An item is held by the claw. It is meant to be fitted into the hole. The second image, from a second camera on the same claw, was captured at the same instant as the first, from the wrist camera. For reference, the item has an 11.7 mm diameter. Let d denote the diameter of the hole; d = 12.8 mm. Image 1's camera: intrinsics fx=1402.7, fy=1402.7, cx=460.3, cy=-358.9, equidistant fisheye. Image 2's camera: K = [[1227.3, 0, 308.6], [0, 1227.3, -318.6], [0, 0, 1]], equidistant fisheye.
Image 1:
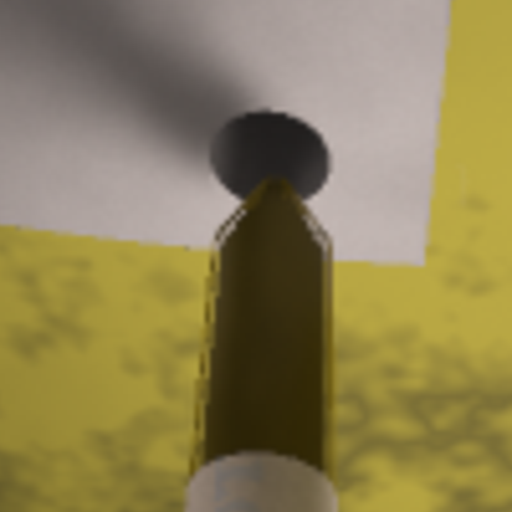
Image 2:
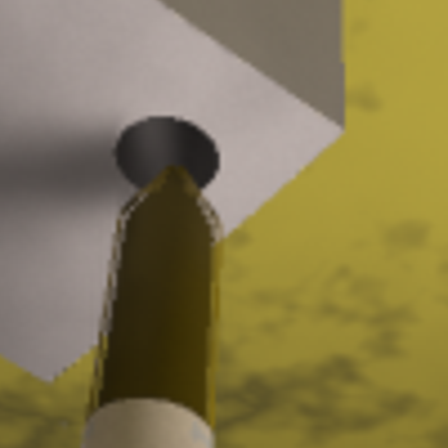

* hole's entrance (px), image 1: (270, 160)
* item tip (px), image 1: (275, 186)
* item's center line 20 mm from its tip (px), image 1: (269, 317)
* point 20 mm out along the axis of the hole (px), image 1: (252, 284)
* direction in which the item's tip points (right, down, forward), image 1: [-0.08, -0.28, 0.96]
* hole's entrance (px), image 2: (167, 157)
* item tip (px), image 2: (175, 174)
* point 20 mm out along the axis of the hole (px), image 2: (147, 269)
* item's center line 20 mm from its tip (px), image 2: (163, 285)
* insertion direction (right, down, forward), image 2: [0.01, -0.28, 0.96]
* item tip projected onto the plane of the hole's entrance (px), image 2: (177, 157)
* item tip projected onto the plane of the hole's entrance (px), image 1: (278, 168)
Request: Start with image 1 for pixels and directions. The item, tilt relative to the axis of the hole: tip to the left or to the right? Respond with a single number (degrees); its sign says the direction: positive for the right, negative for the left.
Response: -3
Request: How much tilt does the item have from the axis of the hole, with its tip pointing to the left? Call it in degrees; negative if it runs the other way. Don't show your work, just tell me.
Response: 3
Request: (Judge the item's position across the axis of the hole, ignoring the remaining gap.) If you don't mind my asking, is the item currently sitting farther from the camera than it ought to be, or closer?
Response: farther
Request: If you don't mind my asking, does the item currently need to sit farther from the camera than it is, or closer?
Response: closer
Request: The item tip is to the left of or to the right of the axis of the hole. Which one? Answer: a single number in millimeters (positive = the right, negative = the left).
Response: 1.0
